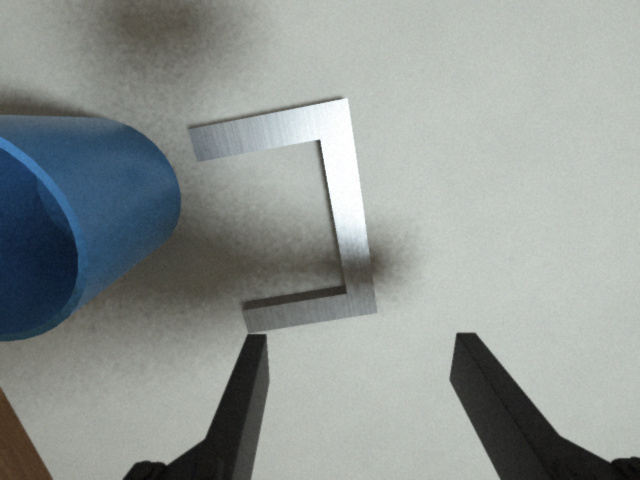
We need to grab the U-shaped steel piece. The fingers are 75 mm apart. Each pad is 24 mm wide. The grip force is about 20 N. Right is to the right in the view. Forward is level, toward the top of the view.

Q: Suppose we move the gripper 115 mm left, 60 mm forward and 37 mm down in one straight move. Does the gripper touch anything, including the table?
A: Yes
